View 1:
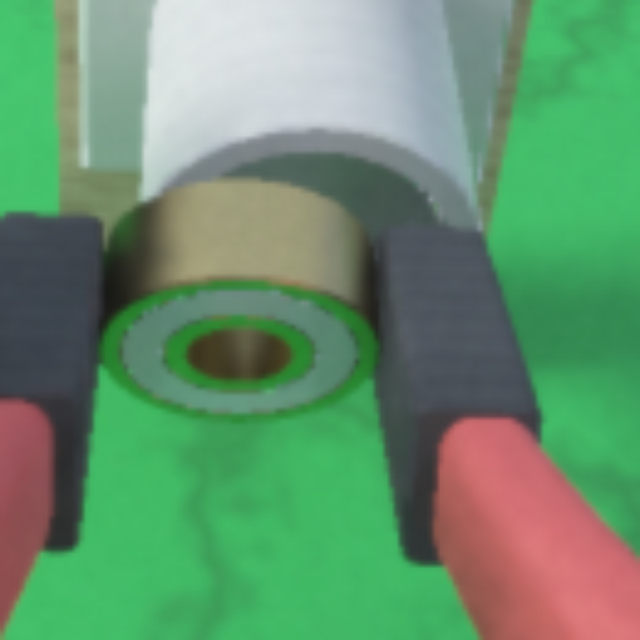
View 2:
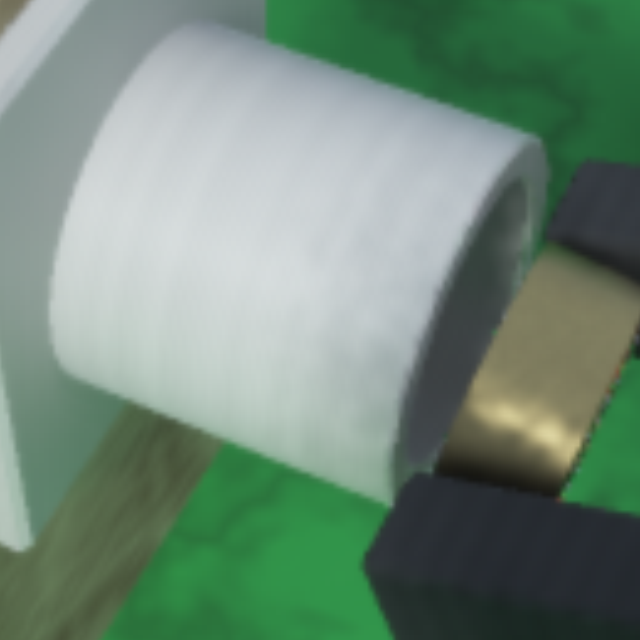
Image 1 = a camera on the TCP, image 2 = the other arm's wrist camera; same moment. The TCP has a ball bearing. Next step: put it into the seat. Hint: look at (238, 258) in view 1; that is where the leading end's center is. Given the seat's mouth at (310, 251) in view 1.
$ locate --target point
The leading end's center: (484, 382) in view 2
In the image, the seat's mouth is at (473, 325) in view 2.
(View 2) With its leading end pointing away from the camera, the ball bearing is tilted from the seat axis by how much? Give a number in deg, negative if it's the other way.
-7

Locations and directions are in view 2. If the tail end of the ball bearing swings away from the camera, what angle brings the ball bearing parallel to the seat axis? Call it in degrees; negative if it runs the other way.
-7

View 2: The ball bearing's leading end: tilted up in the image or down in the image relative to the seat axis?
up

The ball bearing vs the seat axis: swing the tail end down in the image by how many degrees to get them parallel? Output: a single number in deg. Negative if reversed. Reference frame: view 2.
-5

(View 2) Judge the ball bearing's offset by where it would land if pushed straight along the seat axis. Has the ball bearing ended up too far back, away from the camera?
No

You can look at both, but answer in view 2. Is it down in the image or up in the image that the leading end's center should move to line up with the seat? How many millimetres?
up, 3.9 mm
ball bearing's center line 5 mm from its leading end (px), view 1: (238, 310)
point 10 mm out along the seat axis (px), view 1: (315, 341)
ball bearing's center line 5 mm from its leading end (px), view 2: (543, 409)
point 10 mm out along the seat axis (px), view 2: (589, 368)
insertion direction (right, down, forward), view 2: [-0.90, -0.31, 0.32]
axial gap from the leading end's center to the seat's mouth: 3.7 mm
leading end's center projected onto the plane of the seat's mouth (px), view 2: (440, 365)
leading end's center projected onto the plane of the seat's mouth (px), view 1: (238, 226)
